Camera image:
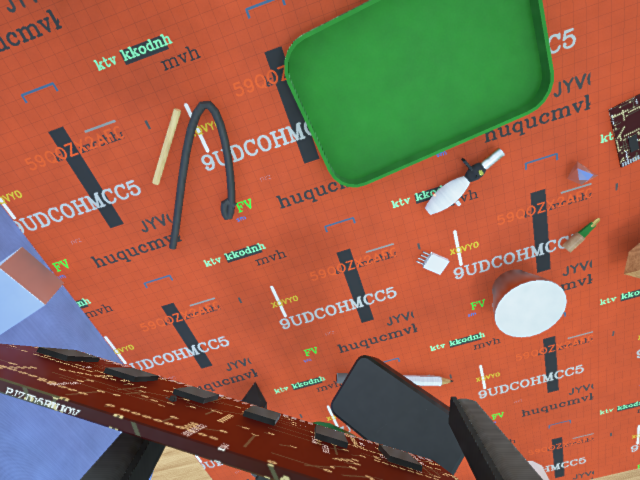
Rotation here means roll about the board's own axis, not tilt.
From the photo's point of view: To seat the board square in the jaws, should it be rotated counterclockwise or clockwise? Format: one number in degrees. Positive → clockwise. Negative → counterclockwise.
-16
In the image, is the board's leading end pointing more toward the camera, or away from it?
away
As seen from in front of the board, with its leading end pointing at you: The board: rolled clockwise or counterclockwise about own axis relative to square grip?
counterclockwise
